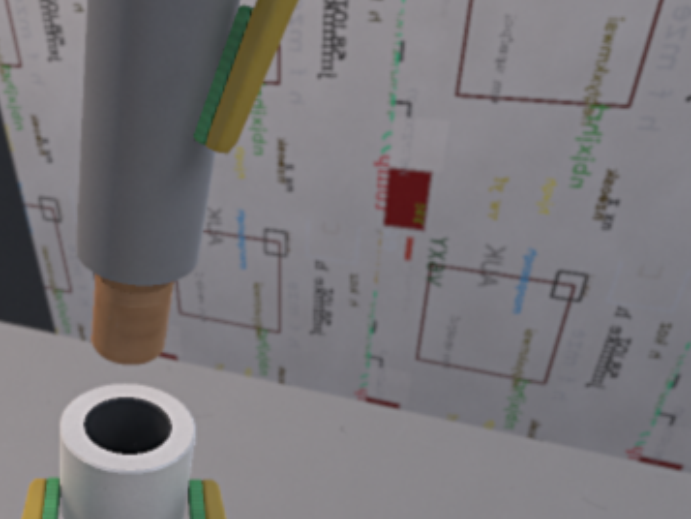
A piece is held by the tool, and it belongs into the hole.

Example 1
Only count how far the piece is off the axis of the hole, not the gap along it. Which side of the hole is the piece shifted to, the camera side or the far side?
The far side, 22.5 mm.

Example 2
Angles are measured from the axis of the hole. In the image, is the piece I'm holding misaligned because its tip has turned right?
No

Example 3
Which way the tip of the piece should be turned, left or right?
It should be turned to the right.
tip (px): (127, 343)
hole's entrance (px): (127, 424)
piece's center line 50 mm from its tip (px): (156, 64)
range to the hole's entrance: 15.5 cm
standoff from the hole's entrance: 1.0 mm
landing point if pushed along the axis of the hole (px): (127, 348)
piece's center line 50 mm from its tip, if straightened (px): (143, 62)
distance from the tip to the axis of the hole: 22.5 mm
